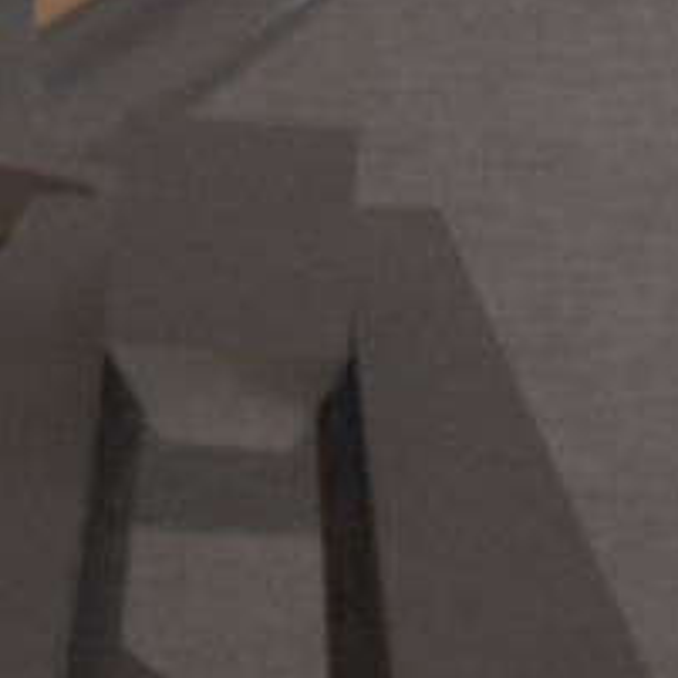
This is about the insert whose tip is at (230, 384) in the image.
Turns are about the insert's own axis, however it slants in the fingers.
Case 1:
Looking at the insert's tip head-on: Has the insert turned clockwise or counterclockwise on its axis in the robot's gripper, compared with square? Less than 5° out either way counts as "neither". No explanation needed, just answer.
neither
